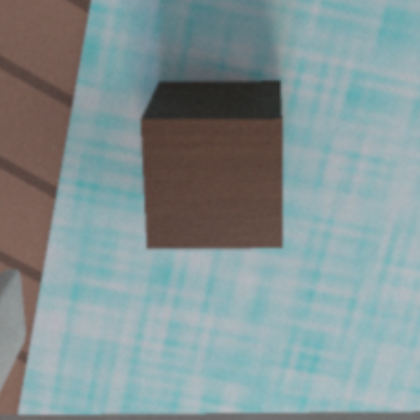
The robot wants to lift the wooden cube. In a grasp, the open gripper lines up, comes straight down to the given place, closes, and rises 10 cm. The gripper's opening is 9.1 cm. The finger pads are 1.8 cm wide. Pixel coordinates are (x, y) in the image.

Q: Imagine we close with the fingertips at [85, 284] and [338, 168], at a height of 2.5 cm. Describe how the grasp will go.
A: It slips out as the fingers close.
